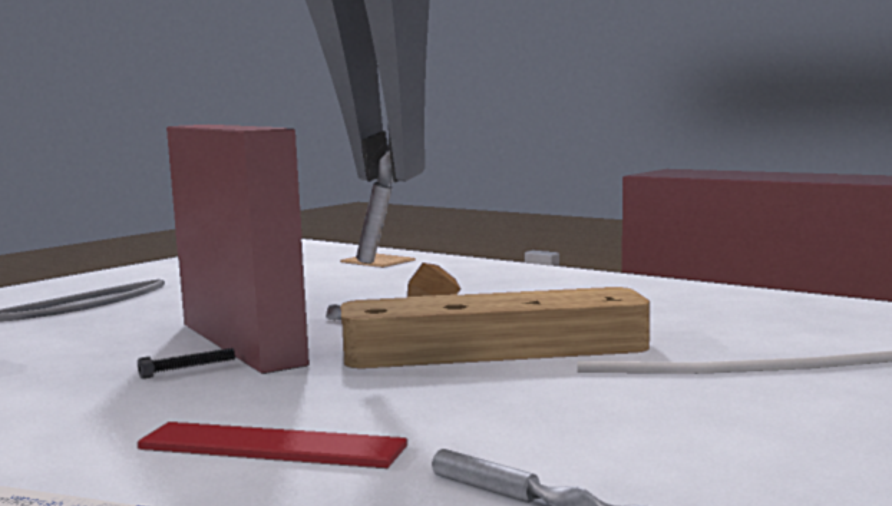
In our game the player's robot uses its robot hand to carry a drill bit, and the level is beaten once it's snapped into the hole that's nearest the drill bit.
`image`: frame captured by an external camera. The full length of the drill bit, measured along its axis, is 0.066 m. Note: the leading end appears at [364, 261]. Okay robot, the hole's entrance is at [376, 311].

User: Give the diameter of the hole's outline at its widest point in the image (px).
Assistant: 23 px
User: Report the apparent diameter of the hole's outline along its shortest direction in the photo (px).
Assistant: 5 px
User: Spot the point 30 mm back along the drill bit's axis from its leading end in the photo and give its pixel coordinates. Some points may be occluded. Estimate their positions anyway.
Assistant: [383, 182]
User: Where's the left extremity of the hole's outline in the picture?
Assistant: [364, 311]
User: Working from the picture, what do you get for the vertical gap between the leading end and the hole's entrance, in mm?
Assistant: 17.8 mm
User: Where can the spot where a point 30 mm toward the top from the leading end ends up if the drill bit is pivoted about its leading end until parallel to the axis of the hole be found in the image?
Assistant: [360, 177]
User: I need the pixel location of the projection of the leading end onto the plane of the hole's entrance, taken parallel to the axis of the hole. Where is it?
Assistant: [366, 308]
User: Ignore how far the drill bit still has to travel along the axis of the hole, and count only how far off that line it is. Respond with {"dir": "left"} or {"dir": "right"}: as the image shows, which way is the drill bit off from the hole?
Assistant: {"dir": "left"}
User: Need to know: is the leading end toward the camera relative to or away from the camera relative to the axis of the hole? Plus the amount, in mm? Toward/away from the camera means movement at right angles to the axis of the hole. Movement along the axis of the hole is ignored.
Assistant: Hard to tell from this view: probably between 1.0 mm away and 11.0 mm away. A closer look or another angle would help.
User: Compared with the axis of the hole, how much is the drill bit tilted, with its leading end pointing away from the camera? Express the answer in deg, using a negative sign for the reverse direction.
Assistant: 8.8
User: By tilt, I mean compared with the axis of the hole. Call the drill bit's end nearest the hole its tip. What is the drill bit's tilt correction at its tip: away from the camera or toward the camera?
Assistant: The tip needs 8.8° toward the camera.
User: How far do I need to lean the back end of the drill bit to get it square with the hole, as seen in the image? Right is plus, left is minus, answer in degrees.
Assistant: -15.7°
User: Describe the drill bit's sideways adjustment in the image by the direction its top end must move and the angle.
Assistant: Left, 15.7°
